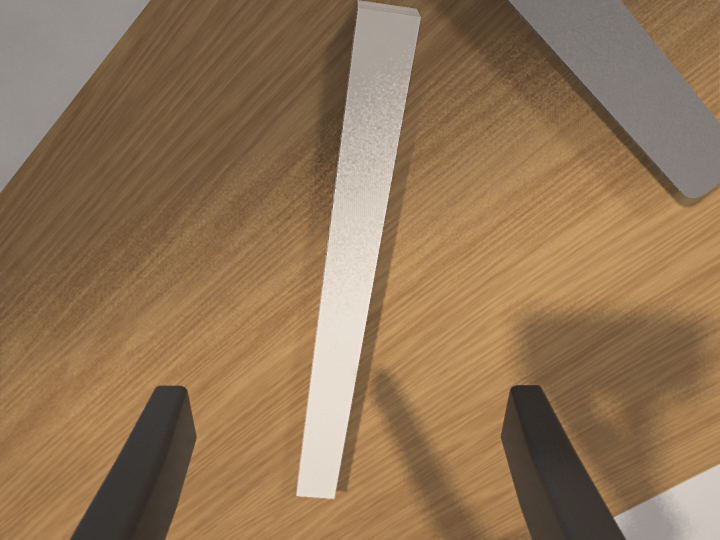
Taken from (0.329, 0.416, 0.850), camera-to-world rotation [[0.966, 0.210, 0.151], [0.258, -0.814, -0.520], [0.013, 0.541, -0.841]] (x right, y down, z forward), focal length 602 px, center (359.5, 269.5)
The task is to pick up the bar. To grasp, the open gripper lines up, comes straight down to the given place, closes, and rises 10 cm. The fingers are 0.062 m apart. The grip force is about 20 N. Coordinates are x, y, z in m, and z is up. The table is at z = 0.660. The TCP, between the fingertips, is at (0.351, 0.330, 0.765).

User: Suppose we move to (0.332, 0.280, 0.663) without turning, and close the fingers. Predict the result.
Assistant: A finger hits the bar on the way in.

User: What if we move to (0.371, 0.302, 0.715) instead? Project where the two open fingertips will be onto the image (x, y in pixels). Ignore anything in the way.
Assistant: (284, 364) and (492, 363)

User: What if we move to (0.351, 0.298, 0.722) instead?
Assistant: (212, 378) and (430, 377)

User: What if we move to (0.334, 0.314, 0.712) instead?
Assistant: (164, 300) and (385, 300)

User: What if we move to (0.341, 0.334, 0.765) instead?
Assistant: (141, 390) and (464, 390)
